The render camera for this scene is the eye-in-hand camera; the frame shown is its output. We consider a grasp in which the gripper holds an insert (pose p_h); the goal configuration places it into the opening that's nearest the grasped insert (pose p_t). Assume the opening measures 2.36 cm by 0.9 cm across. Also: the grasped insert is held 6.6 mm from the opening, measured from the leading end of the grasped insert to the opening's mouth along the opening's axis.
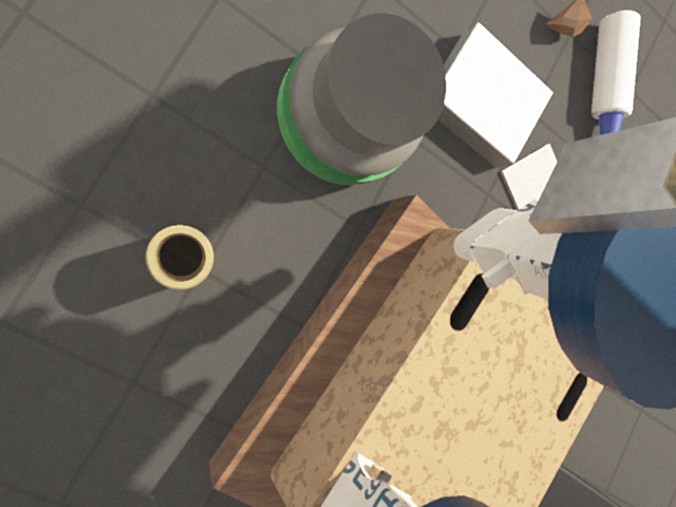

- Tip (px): (480, 232)
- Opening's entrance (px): (470, 302)
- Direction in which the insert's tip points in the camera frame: [-0.31, -0.17, 0.94]
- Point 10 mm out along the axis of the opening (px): (490, 307)
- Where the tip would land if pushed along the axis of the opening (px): (467, 231)
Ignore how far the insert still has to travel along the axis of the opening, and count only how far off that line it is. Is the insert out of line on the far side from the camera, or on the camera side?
On the camera side, 7.4 mm.
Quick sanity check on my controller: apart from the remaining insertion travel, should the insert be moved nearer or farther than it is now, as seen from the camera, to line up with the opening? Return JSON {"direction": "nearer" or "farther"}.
{"direction": "farther"}
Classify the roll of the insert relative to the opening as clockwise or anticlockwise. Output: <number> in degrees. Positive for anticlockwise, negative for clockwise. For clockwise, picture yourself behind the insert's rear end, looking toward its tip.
-18
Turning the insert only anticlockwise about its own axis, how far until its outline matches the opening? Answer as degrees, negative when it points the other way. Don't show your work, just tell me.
18
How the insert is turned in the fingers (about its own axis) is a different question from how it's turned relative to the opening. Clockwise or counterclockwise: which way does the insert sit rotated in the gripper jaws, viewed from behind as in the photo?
Clockwise
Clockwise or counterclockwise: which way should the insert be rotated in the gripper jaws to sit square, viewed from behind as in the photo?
Counterclockwise
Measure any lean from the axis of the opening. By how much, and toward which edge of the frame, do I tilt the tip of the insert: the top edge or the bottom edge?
5° toward the bottom edge
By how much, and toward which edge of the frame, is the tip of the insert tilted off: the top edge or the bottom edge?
5° toward the top edge
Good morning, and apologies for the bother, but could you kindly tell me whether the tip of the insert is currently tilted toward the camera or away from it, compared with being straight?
Away
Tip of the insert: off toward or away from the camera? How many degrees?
Away, 6°
